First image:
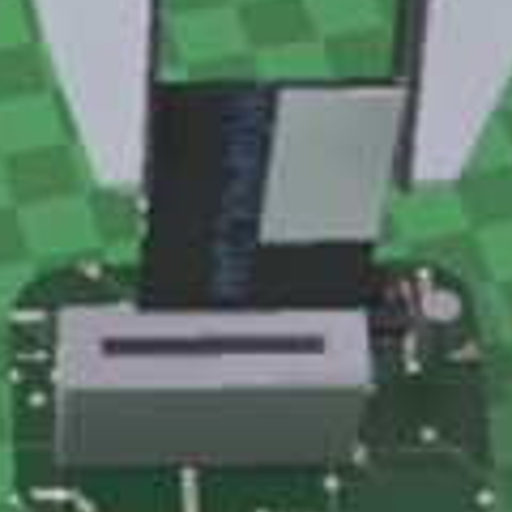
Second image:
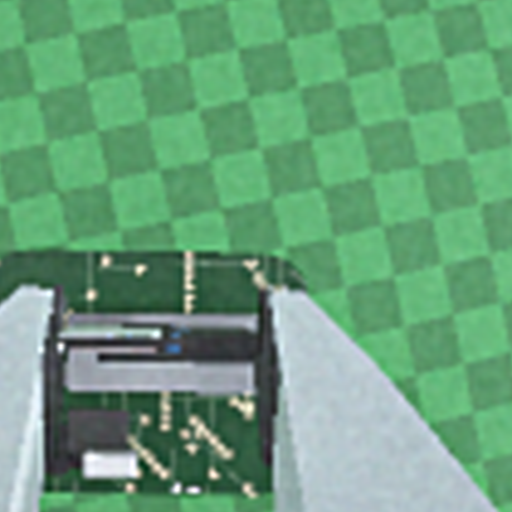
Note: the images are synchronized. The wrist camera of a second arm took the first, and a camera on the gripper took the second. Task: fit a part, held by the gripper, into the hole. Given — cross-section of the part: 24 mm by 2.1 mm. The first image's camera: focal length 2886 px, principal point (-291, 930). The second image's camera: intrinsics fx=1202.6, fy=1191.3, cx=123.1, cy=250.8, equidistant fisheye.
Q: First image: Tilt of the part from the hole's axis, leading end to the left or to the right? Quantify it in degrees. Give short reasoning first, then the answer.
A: Leading end at (247, 306)
30 mm back along its center line: (277, 100)
If it were straight, that would be at (275, 102)
The difference has a component of 2.4 px to the right
At about 10.37 px/mm, that's 2.4 / 10.37 = 0.2 mm
Its rear end leans asin(0.2 / 30) = 0° that way
So: 0°
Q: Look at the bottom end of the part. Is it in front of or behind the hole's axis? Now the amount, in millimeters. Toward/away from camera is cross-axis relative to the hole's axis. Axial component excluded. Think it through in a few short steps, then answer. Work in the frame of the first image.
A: Leading end at (247, 306), hole at (213, 345)
Gap along the axis ≈ 10.9 mm
Pushed straight in, it lands at (239, 372)
Its miss has a component of 24.3 px toward the viewer
Scale that way ≈ 7.12 px/mm
Offset = 24.3 / 7.12 = 3.4 mm
So: in front, 3.4 mm
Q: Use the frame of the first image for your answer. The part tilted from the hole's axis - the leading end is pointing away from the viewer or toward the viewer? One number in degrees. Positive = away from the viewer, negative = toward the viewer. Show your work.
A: Leading end at (247, 306)
30 mm back along its center line: (277, 100)
If it were straight, that would be at (275, 102)
The difference has a component of 2.5 px away from the viewer
At about 7.63 px/mm, that's 2.5 / 7.63 = 0.3 mm
Its rear end leans asin(0.3 / 30) = 1° that way, so its leading end points toward the viewer
So: -1
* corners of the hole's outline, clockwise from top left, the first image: (101, 337), (325, 334), (326, 353), (101, 356)
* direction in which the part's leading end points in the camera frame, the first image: [0.06, 0.48, 0.87]
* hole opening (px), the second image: (177, 354)
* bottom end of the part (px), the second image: (160, 331)
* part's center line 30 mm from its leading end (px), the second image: (160, 343)
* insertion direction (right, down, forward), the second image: [0.02, 0.03, 1.00]
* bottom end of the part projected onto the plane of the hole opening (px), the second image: (160, 329)
